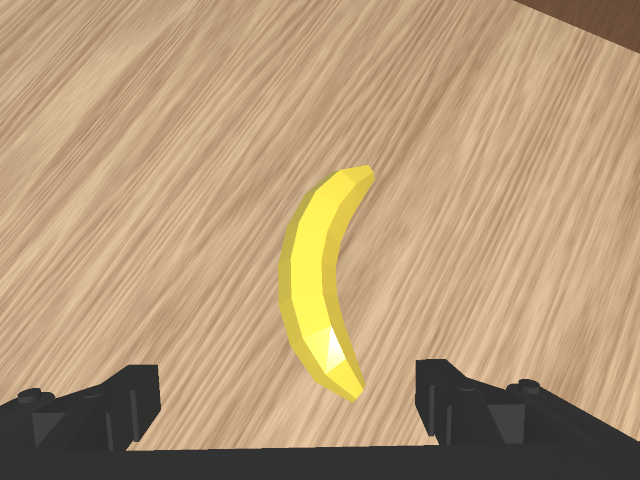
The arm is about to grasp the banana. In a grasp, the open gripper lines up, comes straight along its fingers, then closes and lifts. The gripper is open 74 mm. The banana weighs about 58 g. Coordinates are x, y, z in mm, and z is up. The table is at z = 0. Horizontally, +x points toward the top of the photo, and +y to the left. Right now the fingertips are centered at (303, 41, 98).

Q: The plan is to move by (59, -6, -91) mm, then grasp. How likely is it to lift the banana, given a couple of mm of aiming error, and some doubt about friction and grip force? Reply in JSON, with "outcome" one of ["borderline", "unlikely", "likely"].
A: {"outcome": "likely"}

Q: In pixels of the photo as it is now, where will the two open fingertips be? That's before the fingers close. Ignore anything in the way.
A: (245, 265) and (383, 263)

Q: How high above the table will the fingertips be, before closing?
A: 7 mm
